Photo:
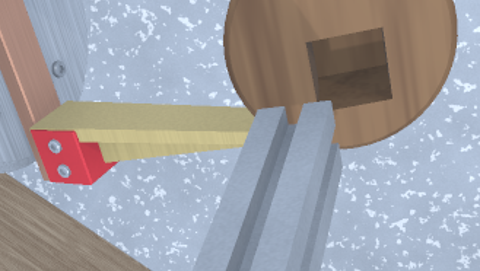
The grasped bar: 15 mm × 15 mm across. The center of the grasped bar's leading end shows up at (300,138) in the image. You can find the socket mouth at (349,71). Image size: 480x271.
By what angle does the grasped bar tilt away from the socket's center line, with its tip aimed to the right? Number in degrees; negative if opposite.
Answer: 7.7
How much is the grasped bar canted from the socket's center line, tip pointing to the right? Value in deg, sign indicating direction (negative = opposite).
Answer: 7.7
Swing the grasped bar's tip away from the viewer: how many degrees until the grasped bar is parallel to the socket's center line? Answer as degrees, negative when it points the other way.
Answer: 1.3
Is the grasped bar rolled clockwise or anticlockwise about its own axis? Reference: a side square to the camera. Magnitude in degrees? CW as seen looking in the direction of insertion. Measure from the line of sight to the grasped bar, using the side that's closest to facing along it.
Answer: anticlockwise, 25.7°
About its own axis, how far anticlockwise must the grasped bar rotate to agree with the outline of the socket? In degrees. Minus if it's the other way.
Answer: 0.3
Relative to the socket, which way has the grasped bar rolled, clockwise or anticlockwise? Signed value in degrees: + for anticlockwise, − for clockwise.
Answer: -0.3
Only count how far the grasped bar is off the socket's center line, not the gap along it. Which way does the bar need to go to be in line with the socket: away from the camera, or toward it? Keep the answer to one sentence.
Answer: It needs to go toward the camera.
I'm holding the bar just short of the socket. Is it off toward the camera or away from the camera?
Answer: It's off away from the camera.
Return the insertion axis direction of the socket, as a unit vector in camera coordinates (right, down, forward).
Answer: [0.07, -0.58, 0.81]
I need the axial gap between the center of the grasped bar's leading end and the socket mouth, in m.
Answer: 0.0148 m
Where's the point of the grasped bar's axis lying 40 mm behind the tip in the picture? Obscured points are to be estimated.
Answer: (267,247)
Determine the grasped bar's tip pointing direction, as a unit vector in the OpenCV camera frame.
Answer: [0.20, -0.60, 0.78]
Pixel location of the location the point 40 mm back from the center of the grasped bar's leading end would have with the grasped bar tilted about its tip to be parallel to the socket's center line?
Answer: (298,242)
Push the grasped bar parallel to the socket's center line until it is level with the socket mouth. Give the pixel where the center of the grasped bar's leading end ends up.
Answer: (301,108)
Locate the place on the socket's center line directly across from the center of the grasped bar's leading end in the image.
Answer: (352,99)
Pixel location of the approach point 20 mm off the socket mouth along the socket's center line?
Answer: (353,110)
